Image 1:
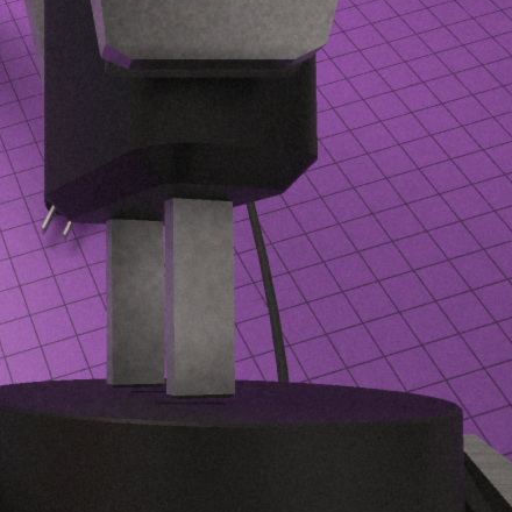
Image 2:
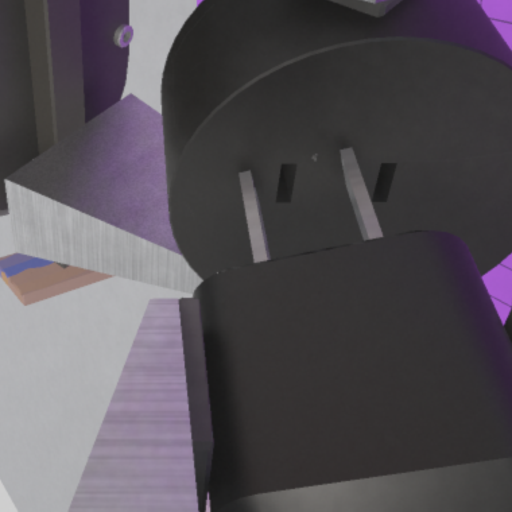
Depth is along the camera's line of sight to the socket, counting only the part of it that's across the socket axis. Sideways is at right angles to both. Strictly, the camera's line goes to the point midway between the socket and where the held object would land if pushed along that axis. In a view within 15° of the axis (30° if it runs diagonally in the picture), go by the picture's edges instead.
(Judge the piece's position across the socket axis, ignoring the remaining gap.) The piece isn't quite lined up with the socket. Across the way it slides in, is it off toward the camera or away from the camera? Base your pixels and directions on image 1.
toward
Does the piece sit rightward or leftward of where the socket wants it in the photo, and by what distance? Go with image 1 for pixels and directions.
Leftward, 0.8 mm
